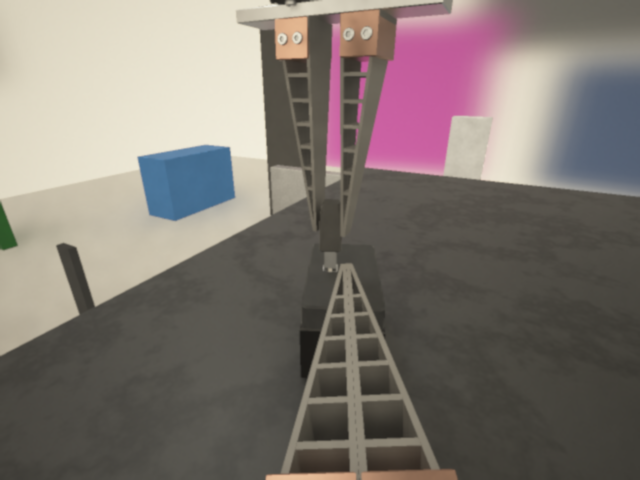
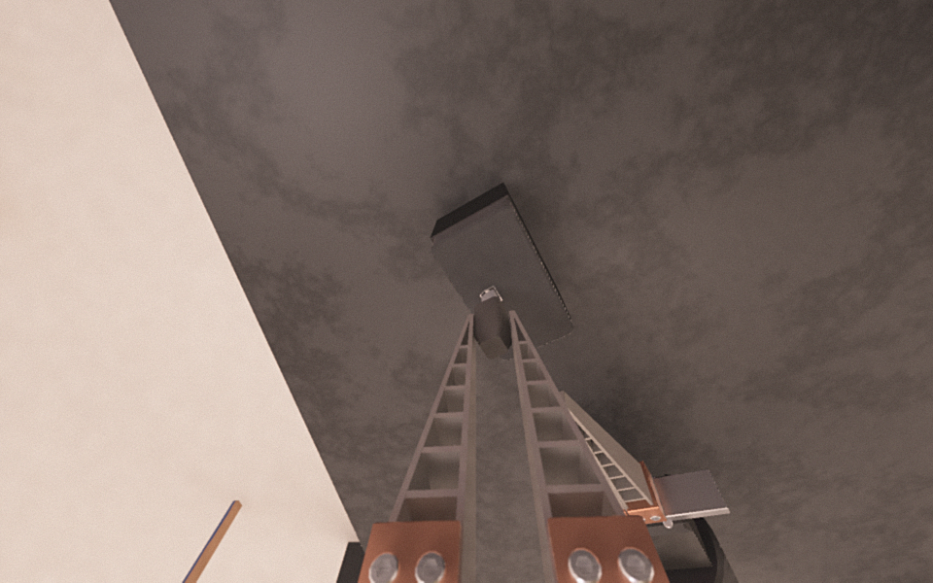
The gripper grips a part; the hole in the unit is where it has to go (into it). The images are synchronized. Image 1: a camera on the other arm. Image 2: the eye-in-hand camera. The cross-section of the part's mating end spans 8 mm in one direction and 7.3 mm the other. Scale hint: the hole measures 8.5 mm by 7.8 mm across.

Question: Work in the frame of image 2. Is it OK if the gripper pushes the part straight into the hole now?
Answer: Yes. It's lined up and straight, so slide it straight in.
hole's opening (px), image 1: [330, 268]
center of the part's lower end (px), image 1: [330, 265]
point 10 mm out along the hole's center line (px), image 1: [330, 253]
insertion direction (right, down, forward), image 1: [0.00, 0.91, 0.41]
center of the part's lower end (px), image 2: [490, 298]
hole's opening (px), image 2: [490, 296]
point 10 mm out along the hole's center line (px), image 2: [491, 306]
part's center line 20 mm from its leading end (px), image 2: [491, 319]
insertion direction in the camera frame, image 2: [0.03, -0.46, 0.89]
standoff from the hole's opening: 1.8 mm
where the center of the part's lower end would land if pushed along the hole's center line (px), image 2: [490, 296]
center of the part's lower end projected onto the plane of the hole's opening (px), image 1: [330, 268]
